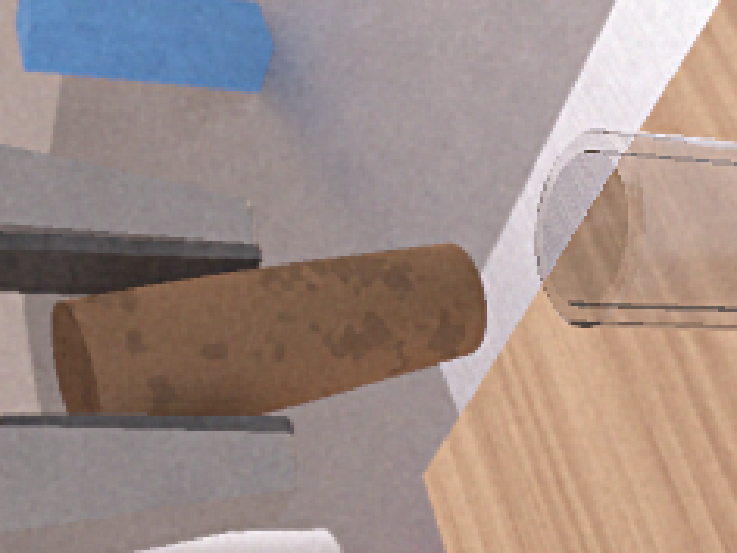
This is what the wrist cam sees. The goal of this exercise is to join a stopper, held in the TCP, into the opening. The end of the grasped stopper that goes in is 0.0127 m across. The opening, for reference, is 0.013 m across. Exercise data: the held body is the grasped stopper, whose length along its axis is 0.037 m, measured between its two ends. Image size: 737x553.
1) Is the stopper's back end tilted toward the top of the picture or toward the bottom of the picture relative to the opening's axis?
down

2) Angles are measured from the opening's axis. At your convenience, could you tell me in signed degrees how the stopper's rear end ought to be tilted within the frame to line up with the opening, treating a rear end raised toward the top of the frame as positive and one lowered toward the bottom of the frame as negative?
+12°

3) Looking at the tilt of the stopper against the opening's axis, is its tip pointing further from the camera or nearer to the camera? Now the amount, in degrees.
3° further

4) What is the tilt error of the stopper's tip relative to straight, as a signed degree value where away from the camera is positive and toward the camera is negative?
+3°

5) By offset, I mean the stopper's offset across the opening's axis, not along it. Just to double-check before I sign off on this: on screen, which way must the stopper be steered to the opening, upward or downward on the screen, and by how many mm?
Upward, 7 mm

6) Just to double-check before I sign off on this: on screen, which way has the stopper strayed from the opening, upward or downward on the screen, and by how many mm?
Downward, 7 mm

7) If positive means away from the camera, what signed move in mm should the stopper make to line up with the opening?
-16 mm

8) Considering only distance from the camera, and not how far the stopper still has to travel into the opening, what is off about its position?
It is too far from the camera

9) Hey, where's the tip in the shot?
(456, 299)

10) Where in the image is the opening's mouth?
(583, 229)

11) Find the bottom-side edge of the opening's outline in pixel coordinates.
(578, 307)

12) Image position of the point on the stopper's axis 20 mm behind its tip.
(262, 340)

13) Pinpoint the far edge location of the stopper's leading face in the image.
(429, 297)

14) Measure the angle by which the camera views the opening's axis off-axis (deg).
58

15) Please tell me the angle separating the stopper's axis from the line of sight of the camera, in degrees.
61

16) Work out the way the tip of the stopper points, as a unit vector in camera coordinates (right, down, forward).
[0.88, -0.22, 0.41]

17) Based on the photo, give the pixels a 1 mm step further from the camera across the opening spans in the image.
6.5

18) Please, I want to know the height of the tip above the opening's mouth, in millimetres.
3

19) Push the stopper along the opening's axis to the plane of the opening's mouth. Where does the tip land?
(486, 300)

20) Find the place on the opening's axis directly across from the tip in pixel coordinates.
(550, 227)
